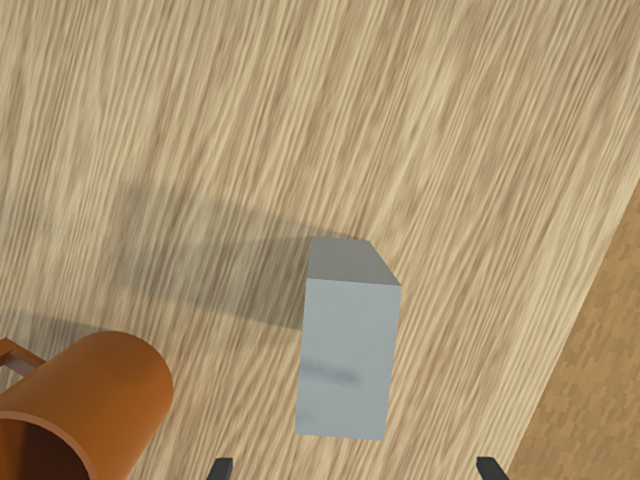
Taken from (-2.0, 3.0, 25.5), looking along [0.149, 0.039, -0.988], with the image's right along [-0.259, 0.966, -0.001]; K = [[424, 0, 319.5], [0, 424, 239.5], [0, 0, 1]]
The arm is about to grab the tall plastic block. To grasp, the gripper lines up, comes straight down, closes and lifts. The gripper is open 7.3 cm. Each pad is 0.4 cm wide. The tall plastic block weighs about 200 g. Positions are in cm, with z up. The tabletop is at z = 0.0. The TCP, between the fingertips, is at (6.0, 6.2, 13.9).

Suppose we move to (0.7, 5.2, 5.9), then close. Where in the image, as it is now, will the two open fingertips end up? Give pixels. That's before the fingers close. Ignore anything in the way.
(271, 243) and (427, 242)

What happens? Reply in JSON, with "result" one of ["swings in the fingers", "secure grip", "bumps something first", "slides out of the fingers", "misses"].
{"result": "misses"}
